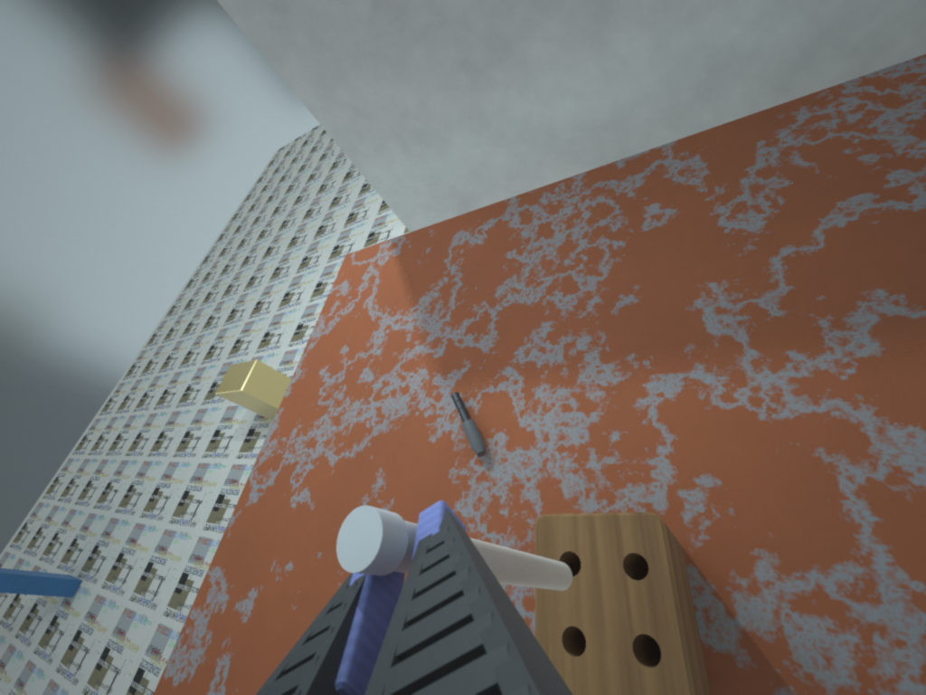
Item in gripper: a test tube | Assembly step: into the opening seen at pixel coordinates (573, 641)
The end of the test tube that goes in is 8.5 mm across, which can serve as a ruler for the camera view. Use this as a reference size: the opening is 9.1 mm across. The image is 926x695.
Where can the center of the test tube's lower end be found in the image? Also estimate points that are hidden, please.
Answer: [561, 576]
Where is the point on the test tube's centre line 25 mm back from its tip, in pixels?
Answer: [531, 570]
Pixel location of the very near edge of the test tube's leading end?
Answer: [572, 577]
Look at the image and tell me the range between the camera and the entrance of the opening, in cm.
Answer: 19.0 cm
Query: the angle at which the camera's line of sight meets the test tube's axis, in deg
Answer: 20
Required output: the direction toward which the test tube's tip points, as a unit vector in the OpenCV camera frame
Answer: [0.52, 0.48, 0.71]
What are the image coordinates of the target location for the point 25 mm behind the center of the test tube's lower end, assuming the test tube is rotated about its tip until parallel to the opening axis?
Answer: [533, 566]
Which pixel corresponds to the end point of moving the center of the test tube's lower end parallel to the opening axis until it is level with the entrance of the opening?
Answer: [585, 584]
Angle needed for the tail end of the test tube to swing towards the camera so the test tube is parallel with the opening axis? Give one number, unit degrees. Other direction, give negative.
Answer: 1
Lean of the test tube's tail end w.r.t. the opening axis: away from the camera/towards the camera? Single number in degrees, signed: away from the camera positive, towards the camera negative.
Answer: 1
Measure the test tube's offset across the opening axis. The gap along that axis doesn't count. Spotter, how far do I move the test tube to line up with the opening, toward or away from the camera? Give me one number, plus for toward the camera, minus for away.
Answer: -4.4 mm
